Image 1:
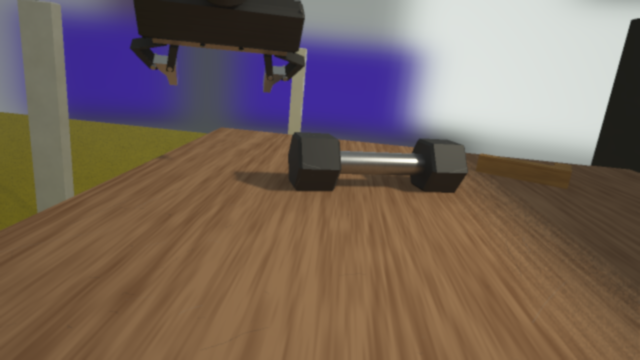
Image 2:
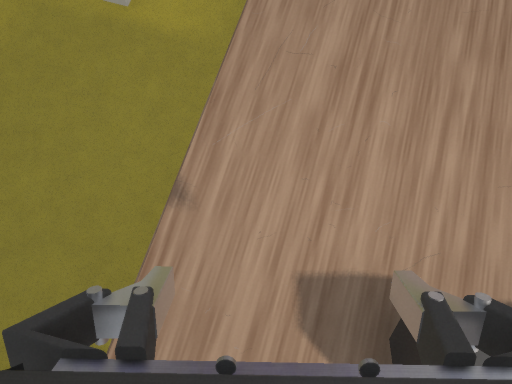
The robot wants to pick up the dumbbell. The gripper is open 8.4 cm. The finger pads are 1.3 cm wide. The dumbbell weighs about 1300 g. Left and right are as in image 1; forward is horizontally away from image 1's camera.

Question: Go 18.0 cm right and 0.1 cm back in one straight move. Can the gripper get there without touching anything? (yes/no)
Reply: yes
